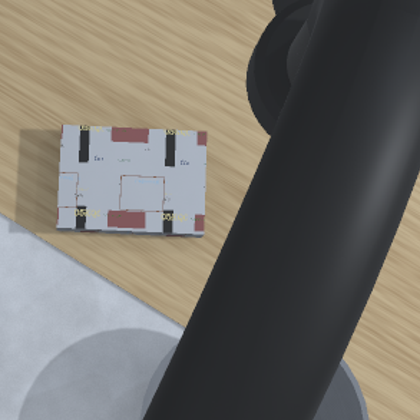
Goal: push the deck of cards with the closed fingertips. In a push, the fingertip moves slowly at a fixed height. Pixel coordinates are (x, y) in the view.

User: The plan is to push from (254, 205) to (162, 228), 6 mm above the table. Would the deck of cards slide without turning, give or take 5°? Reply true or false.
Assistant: false

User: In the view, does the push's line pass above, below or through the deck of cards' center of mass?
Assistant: Below it

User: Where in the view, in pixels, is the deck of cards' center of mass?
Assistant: (131, 181)

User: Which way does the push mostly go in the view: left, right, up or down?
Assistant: left
